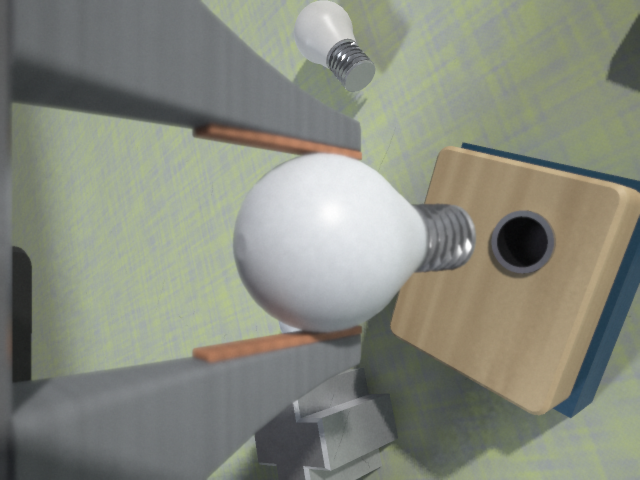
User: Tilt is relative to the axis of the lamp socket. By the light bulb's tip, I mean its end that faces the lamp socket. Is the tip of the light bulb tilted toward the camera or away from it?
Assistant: toward
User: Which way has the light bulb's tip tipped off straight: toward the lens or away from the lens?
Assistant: Toward the lens, by 14°.
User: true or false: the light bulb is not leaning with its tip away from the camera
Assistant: true
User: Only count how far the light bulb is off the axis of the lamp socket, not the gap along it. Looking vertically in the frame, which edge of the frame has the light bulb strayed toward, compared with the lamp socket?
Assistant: The top edge
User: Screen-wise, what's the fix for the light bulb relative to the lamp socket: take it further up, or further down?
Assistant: Take it further down on the screen.
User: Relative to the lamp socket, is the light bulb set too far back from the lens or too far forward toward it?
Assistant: Too far forward toward the lens, 3.7 mm.
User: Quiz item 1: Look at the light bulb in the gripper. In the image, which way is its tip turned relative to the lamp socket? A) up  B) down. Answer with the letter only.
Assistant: A
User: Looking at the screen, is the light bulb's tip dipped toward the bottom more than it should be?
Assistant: No
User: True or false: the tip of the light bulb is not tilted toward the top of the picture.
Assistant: False
